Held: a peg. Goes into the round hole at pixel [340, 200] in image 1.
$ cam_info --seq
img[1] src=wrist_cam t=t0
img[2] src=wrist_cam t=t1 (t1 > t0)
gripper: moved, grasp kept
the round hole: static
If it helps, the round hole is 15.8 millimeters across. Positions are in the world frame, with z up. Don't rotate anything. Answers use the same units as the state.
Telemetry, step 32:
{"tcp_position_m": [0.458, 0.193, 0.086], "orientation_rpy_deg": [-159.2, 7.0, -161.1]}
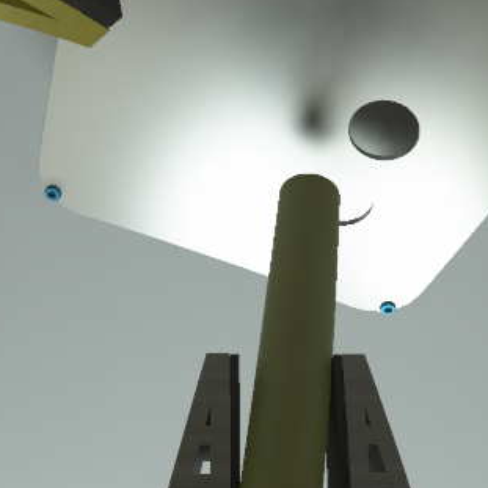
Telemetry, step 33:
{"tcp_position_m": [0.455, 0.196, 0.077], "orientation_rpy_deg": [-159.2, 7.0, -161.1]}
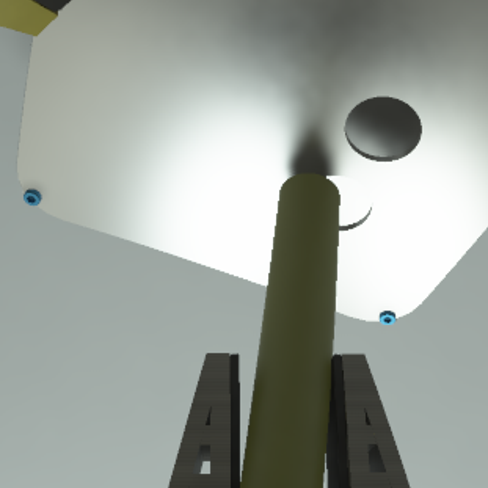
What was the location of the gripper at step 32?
[0.458, 0.193, 0.086]
